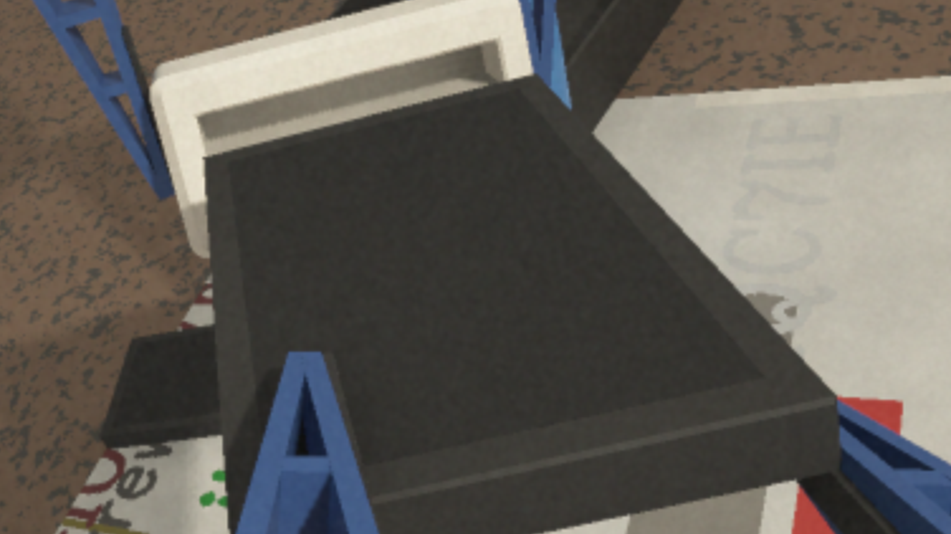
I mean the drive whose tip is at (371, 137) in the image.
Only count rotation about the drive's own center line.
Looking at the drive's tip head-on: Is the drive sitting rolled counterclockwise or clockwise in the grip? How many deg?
clockwise, 16 degrees
